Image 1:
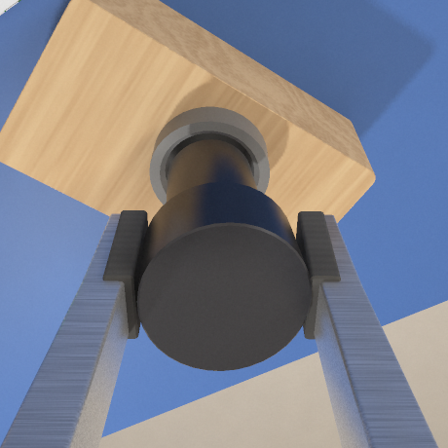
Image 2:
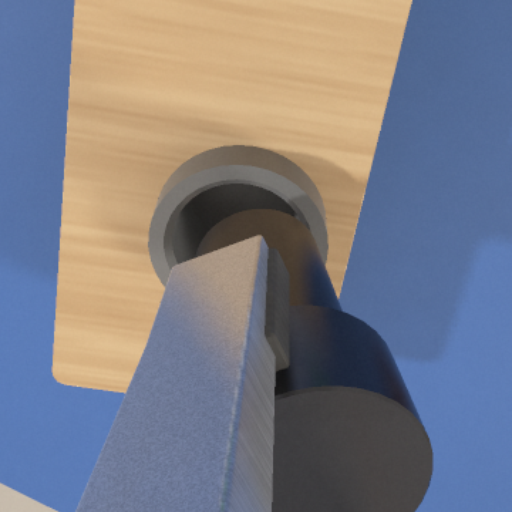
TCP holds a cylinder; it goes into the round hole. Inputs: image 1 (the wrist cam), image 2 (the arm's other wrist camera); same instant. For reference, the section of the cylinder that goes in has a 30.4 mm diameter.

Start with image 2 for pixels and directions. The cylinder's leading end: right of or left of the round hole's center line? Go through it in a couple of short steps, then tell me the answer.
Tip at (256, 260), round hole at (238, 247)
Gap along the axis ≈ 9.4 mm
Pushed straight in, it lands at (257, 241)
Its miss has a component of 18.4 px right
Scale that way ≈ 3.94 px/mm
Offset = 18.4 / 3.94 = 4.7 mm
Final answer: right
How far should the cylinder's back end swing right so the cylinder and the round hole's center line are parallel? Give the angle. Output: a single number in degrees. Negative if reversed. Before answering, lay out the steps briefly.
Tip at (256, 260)
50 mm back along its center line: (289, 395)
If it were straight, that would be at (247, 393)
The difference has a component of 42.8 px right
At about 5.26 px/mm, that's 42.8 / 5.26 = 8.1 mm
Its back end leans asin(8.1 / 50) = 9° that way, so its tip points left
Final answer: -9
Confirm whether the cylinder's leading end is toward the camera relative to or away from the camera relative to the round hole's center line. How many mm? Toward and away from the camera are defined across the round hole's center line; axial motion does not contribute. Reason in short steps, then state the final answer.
Image 2: tip at (256, 260), round hole at (238, 247)
Image 1: tip at (209, 176), round hole at (209, 175)
Let g be the gap along the axis, d the offset away from image 2's camera, and s the offset to the right in image 2
s ≈ 4.7 mm
In image 2 it looks 2.6 mm out along the axis: 0.5 g + 0.87 d - 0.02 s = 2.6
In image 1 it looks 0.0 mm across the axis (right is positive): 0.9 d + 0.43 s = 0.0
Solving: g = 9.3 mm, d = -2.2 mm
Final answer: 2.2 mm toward
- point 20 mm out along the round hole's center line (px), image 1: (208, 205)
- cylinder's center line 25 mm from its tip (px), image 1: (213, 208)
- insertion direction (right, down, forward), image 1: [-0.01, -0.46, 0.89]
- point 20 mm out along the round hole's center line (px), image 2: (233, 289)
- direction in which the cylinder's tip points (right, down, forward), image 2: [-0.17, -0.47, 0.87]
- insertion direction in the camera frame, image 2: [-0.01, -0.46, 0.89]
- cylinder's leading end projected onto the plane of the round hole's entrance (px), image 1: (210, 163)
